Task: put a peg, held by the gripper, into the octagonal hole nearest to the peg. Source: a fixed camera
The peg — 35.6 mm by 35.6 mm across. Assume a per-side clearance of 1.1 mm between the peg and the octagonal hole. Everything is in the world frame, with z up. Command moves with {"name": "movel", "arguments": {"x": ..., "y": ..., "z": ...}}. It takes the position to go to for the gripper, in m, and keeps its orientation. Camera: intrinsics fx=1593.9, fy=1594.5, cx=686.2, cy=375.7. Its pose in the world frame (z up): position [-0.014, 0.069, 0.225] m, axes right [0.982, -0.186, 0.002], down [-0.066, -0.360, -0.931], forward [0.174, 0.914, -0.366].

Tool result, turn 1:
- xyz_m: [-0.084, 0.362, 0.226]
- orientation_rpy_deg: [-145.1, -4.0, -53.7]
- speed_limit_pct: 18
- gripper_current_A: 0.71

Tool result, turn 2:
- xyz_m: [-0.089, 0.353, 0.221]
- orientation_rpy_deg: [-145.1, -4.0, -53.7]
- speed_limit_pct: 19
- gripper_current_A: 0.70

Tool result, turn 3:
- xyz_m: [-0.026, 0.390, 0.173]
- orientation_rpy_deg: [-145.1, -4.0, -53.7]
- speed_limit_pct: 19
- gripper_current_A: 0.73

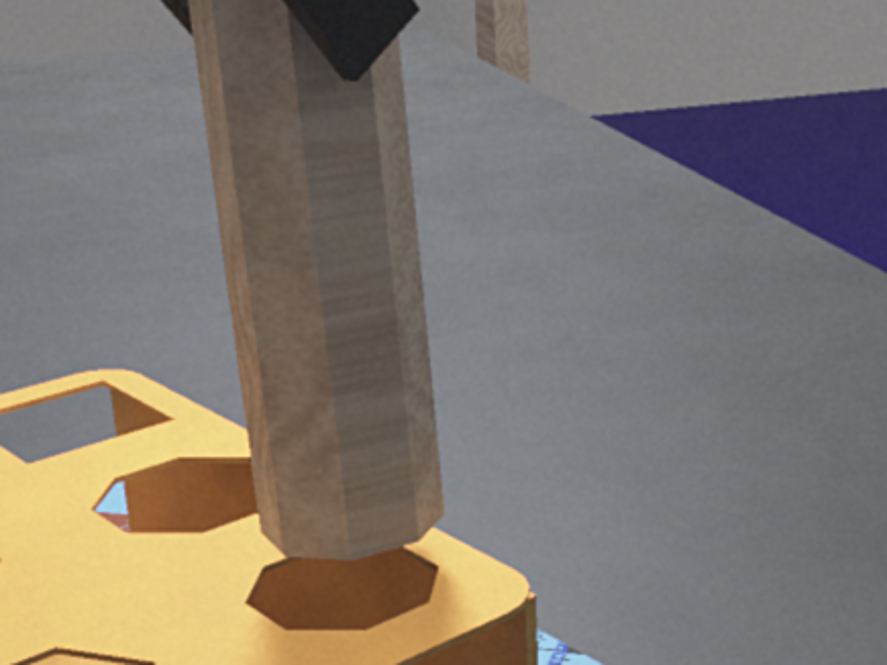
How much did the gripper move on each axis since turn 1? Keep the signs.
[0.058, 0.028, -0.053]

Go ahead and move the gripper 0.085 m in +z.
{"name": "movel", "arguments": {"x": -0.026, "y": 0.390, "z": 0.258}}
